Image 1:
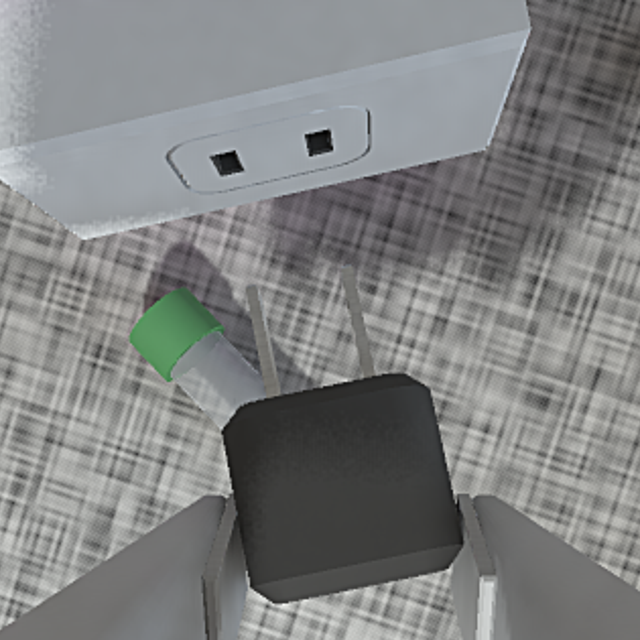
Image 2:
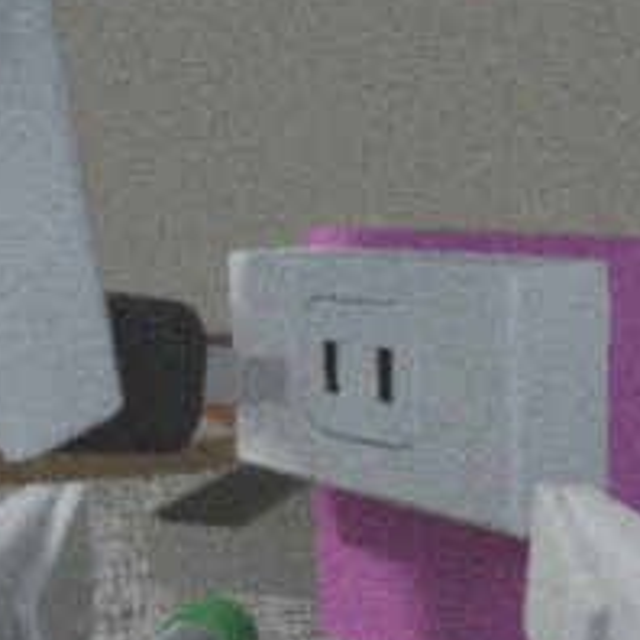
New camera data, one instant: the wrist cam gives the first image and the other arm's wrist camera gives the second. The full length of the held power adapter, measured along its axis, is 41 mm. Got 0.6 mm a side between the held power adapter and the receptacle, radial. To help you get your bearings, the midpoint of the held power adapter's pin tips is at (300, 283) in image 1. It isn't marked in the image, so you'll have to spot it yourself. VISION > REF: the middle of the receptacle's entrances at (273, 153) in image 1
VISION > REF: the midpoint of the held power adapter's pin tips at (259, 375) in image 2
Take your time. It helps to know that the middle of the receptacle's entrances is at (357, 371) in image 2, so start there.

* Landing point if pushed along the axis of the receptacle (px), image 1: (272, 149)
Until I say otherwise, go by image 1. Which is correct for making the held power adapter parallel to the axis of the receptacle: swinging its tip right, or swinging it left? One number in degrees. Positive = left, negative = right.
0
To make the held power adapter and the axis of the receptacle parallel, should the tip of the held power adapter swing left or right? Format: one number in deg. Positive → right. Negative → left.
0
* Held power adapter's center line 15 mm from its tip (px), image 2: (169, 371)
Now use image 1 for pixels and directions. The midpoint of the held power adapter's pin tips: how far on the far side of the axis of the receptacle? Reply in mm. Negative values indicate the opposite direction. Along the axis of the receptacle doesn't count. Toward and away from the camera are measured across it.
-1.6
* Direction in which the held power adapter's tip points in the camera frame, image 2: [0.78, -0.01, 0.62]
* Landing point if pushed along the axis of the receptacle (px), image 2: (357, 360)
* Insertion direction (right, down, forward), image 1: [-0.21, -0.98, -0.03]
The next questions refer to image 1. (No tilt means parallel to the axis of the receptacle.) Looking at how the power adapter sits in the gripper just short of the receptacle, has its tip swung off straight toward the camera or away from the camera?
Its tip has swung 9° away from the camera.
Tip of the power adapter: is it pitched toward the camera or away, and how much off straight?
Away, 9°
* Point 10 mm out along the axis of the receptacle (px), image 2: (304, 379)
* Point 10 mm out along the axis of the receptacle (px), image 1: (288, 226)
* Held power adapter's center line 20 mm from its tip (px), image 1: (329, 427)
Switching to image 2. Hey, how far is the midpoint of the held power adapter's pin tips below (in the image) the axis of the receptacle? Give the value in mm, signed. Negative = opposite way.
-1.6
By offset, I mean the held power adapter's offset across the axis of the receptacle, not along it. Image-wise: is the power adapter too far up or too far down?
Too far up
